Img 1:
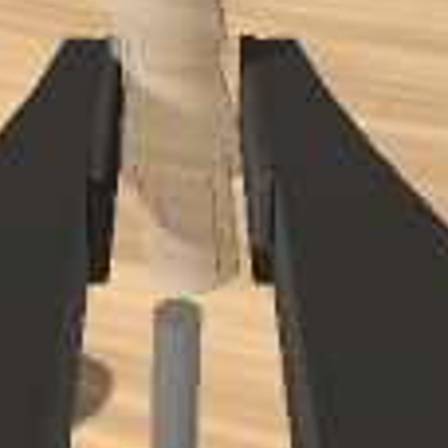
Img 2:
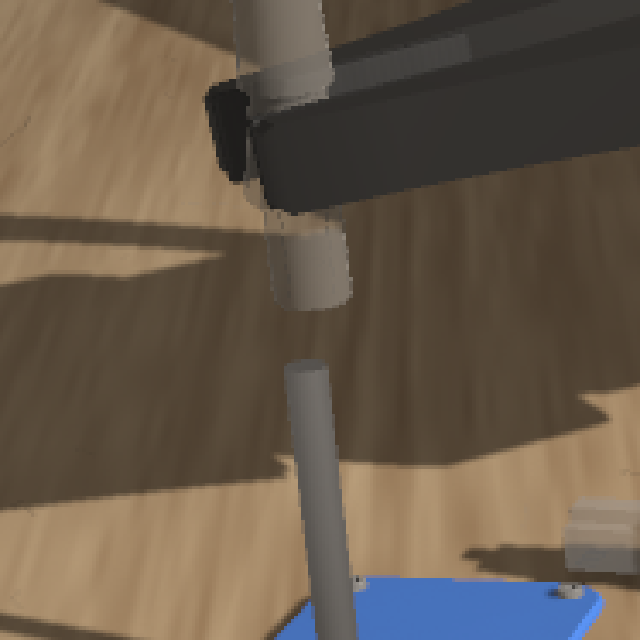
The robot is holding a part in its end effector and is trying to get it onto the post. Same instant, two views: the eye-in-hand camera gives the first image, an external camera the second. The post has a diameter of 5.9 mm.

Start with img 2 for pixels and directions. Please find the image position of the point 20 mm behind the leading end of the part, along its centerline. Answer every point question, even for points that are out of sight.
[295, 157]

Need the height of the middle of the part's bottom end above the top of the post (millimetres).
8.7

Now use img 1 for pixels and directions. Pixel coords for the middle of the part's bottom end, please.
[194, 271]

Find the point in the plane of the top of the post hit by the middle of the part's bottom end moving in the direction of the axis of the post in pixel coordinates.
[192, 326]

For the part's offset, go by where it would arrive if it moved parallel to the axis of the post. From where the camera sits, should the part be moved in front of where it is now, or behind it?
behind

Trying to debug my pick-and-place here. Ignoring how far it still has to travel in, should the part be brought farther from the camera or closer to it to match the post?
Farther

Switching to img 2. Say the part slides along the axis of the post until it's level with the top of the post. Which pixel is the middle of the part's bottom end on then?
[320, 359]

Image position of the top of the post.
[305, 365]

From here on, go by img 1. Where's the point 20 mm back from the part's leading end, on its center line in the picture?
[178, 127]

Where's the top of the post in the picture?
[177, 312]

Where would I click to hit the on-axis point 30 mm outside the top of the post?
[182, 107]

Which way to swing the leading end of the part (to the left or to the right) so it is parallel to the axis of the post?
Left

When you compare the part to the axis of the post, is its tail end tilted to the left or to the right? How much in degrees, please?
6° left

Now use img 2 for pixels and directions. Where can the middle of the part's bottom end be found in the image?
[313, 297]

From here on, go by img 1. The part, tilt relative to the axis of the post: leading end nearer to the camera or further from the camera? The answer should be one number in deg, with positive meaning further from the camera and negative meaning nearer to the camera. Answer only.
-2

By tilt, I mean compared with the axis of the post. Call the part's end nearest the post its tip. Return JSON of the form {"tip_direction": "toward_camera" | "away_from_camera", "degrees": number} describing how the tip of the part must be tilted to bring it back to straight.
{"tip_direction": "away_from_camera", "degrees": 2}
